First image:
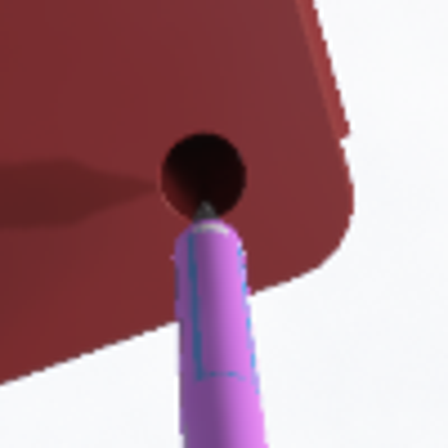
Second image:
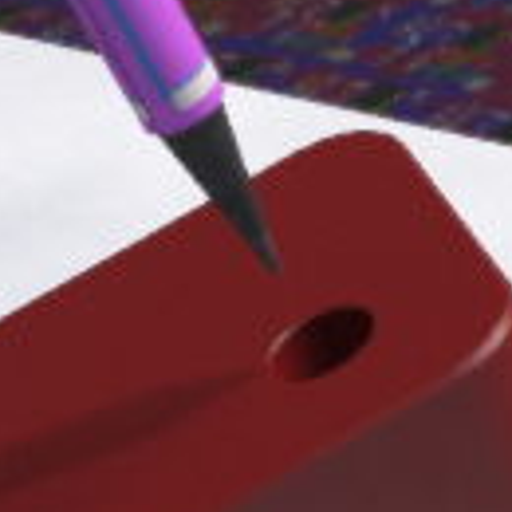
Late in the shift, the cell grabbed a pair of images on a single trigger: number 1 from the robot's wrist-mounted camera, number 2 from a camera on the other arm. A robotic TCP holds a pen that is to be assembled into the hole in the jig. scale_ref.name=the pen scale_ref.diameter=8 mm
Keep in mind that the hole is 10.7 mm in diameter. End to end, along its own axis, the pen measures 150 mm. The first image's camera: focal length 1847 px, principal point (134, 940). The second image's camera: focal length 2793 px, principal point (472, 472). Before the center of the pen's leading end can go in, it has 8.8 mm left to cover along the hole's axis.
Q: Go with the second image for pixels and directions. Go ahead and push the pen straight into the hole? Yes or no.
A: Yes. It's lined up and straight, so slide it straight in.
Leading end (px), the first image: (204, 205)
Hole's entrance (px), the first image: (202, 178)
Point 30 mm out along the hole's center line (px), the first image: (209, 257)
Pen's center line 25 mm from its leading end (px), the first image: (209, 274)
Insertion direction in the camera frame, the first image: [0.00, -0.62, 0.78]
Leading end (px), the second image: (278, 273)
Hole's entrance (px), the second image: (320, 343)
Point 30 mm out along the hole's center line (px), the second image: (172, 80)
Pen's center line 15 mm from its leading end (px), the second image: (203, 141)
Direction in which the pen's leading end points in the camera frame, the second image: [0.40, 0.74, 0.54]
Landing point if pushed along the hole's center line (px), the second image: (319, 347)
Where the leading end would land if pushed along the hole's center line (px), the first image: (202, 183)
